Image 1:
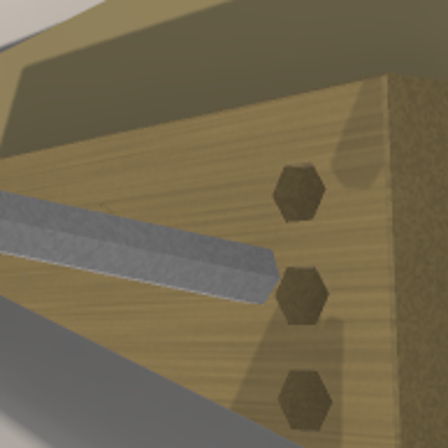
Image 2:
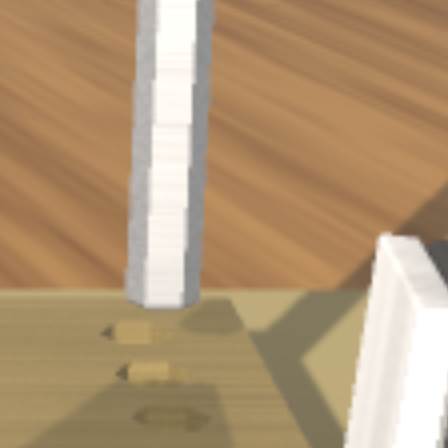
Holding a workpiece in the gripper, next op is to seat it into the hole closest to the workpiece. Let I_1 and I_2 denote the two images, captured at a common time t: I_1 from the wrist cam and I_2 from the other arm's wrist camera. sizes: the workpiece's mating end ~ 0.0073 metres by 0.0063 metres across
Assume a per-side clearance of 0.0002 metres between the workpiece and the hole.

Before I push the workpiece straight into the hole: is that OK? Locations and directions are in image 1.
No. Tilt the workpiece's tail end 6° toward the bottom of the picture, pivoting on its tip. Twist it 7° anticlockwise, as seen from its tail end. Move the workpiece 1.8 mm toward the bottom of the picture and 0.7 mm away from the viewer. Then guide it straight in.
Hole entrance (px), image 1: (301, 295)
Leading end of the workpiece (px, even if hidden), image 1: (258, 276)
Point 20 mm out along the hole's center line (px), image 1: (155, 284)
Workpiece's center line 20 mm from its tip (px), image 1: (111, 245)
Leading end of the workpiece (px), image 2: (162, 303)
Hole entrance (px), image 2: (153, 373)
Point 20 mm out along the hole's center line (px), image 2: (162, 180)
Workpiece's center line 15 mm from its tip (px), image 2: (169, 154)
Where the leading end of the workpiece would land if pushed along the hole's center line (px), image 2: (159, 367)
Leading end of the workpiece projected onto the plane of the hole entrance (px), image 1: (306, 280)
